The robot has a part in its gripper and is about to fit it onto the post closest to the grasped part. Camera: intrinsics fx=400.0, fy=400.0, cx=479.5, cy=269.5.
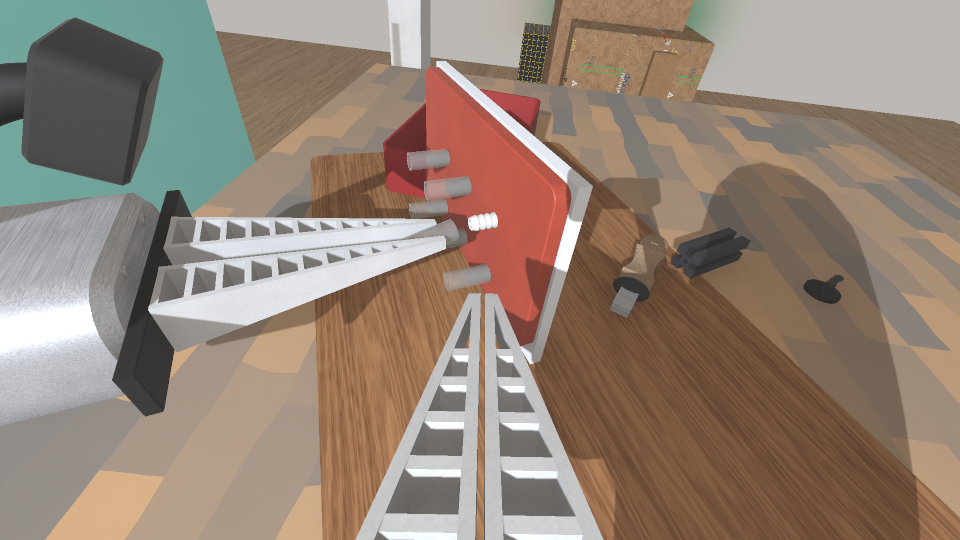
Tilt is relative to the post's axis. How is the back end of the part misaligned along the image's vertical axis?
Tilted down
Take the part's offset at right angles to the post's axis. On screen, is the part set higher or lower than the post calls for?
lower
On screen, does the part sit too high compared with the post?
No
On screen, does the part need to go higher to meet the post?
Yes
